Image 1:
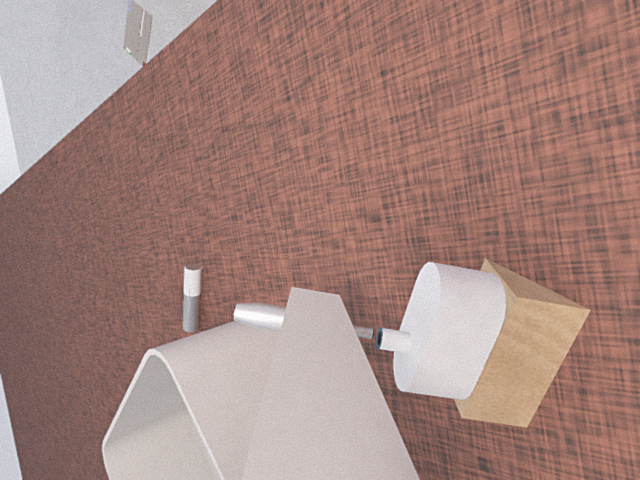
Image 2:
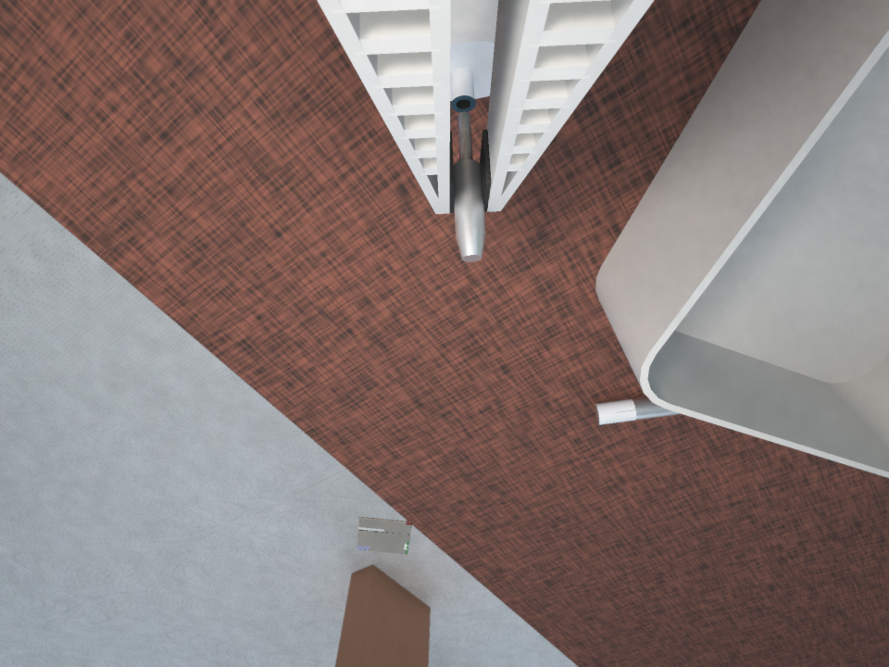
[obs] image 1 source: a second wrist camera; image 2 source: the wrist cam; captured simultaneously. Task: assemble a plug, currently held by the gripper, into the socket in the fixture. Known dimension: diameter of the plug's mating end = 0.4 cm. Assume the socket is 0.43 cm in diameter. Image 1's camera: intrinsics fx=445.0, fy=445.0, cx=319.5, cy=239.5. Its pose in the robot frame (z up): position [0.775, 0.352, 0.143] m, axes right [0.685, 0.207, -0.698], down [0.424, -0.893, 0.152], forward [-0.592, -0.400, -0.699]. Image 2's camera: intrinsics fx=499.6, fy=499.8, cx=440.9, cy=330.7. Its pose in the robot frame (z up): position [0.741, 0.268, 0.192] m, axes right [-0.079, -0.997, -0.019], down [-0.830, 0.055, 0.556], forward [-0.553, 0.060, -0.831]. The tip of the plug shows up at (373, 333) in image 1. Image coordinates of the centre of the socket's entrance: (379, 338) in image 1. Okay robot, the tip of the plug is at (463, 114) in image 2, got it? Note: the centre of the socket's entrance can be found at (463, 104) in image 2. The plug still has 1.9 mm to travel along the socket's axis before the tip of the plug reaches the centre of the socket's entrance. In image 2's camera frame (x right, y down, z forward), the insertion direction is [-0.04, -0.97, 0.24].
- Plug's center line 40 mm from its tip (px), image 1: (255, 314)
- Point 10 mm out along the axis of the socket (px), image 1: (350, 333)
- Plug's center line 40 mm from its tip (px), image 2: (470, 237)
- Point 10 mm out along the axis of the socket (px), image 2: (465, 133)
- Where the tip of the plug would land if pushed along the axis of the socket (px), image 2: (463, 109)
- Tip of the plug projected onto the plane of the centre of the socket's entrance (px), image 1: (378, 334)

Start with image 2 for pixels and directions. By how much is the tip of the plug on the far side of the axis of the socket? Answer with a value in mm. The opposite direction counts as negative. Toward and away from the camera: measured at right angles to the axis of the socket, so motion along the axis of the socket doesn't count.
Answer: 2.2
